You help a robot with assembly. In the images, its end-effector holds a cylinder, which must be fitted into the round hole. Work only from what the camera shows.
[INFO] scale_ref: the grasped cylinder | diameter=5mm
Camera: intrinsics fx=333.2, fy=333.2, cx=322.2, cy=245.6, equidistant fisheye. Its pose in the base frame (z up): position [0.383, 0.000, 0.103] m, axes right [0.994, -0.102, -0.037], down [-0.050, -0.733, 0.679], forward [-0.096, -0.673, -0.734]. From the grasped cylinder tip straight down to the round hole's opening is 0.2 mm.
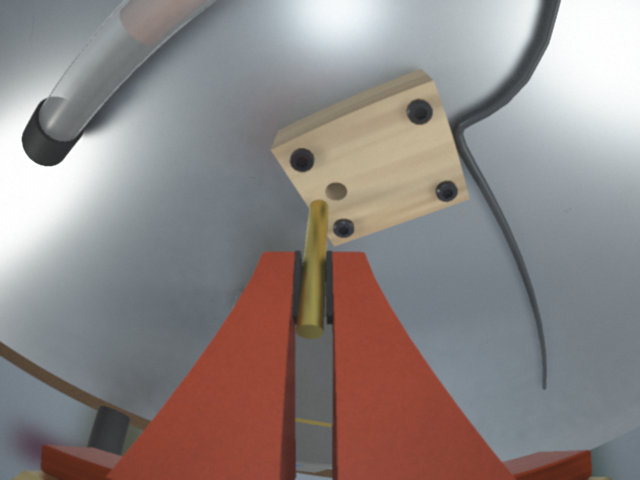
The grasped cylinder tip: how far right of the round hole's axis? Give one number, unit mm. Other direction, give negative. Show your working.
Tip at (319, 207), round hole at (336, 191)
Gap along the axis ≈ 0.2 mm
Pushed straight in, it lands at (319, 206)
Its miss has a component of 16.3 px left
Scale that way ≈ 3.91 px/mm
Offset = 16.3 / 3.91 = 4.2 mm
Answer: -4.2
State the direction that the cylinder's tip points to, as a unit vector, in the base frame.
[0.00, 0.00, -1.00]
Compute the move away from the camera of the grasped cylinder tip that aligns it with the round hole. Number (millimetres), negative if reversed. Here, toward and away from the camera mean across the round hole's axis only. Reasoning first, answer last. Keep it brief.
Tip at (319, 207), round hole at (336, 191)
Gap along the axis ≈ 0.2 mm
Pushed straight in, it lands at (319, 206)
Its miss has a component of 16.1 px farther from the camera
Scale that way ≈ 3.21 px/mm
Offset = 16.1 / 3.21 = 5.0 mm
Answer: -5.0
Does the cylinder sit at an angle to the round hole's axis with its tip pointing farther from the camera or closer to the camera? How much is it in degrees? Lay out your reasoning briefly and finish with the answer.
If it were straight, the cylinder would be seen about 36° from end-on
It's seen about 36° from end-on
Its rear end leans 36 - 36 = 0°
Answer: 0°
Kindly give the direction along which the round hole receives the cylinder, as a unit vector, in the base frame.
[0.00, 0.00, -1.00]
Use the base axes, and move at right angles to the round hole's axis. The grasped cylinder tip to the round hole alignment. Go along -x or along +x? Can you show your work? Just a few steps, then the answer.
Move right ≈ 4.2 mm, along [0.99, -0.13, 0.00]
Move farther from the camera ≈ -5.0 mm, along [-0.13, -0.99, 0.00]
x: 4.2 × 0.99 + -5.0 × -0.13 = 4.8 mm
Answer: +x
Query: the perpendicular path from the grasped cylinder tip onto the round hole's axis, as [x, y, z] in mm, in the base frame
[4.8, 4.4, 0.0]
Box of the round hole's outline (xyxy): [325, 182, 347, 200]
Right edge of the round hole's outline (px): (347, 192)
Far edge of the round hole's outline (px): (335, 200)
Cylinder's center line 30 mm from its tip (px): (312, 299)
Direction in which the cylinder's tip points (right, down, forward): [0.04, -0.68, 0.73]
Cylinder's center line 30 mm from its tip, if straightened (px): (312, 299)
